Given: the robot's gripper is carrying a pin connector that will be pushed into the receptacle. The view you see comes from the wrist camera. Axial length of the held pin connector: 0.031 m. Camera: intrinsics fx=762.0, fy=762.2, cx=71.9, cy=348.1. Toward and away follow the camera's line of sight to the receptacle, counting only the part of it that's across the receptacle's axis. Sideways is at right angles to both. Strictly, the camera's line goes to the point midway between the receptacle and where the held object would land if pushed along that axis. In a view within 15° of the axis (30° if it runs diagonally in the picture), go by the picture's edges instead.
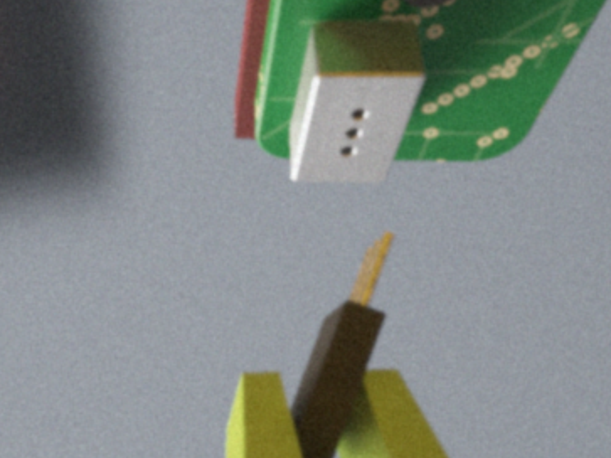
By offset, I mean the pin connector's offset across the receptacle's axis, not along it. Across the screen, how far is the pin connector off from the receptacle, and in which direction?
1.9 mm to the right
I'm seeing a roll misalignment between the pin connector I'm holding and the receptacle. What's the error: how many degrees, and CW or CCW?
4° CW
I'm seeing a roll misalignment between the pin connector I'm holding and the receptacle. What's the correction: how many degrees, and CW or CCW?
4° CCW
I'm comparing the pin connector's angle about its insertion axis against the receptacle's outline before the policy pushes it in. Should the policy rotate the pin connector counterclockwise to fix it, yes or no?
Yes.
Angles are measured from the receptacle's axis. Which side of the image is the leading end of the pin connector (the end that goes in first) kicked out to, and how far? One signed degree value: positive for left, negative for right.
-23°
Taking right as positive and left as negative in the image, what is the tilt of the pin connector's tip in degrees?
23°
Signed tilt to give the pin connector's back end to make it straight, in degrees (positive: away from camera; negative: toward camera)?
-16°
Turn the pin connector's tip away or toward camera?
away
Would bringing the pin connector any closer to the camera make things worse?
Yes
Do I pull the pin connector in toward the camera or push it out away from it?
Push it out away from the camera, 6.3 mm.
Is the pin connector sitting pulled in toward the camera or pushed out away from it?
Pulled in toward the camera, 6.3 mm.
